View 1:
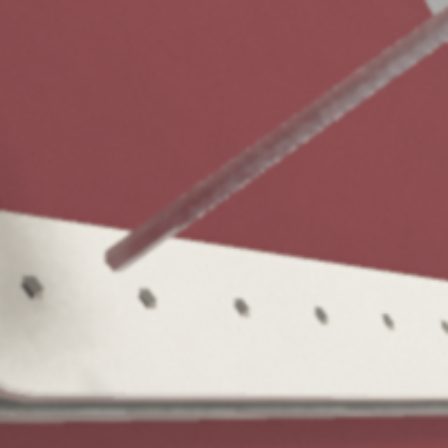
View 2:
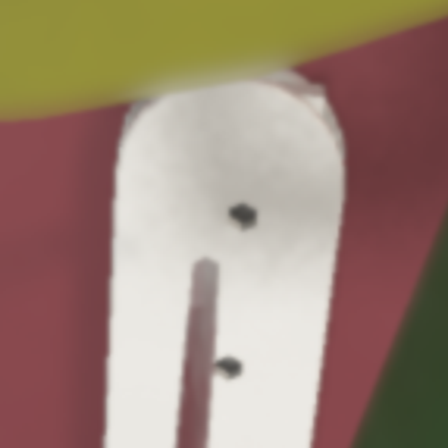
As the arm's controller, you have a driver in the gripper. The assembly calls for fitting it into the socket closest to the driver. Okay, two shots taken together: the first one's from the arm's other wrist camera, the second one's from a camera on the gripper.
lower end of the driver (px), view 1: (112, 262)
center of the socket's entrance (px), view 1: (32, 287)
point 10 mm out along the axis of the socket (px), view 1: (95, 242)
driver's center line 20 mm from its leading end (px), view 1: (238, 172)
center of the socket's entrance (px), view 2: (242, 217)
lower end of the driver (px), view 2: (206, 268)
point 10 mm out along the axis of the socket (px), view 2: (239, 264)
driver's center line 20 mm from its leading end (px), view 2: (197, 373)
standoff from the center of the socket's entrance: 11.3 mm
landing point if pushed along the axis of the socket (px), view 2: (210, 214)
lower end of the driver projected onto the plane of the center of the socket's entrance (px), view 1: (41, 313)
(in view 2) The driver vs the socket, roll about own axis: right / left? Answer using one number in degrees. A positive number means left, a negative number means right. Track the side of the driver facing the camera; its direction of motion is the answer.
5.6
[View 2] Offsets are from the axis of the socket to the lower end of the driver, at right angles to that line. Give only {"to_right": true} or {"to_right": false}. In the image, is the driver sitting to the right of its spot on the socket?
{"to_right": false}
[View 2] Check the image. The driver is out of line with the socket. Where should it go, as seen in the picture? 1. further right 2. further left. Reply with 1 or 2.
1
